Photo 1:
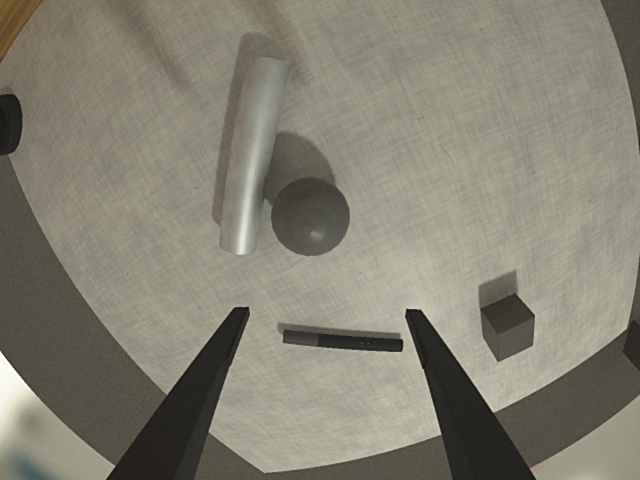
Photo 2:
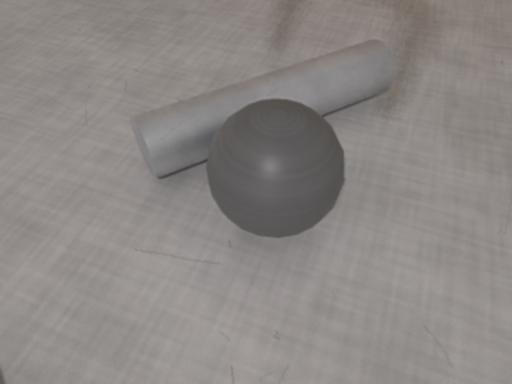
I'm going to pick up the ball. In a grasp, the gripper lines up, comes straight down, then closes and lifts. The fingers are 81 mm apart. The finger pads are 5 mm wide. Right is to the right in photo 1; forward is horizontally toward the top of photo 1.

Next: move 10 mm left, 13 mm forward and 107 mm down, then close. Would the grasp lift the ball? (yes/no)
yes

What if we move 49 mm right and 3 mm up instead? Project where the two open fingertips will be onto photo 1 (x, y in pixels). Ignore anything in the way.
(345, 316) and (489, 310)

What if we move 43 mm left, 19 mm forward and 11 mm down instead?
(178, 266) and (322, 270)

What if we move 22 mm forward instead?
(244, 273) and (411, 275)

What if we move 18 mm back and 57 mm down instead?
(271, 285) and (384, 286)
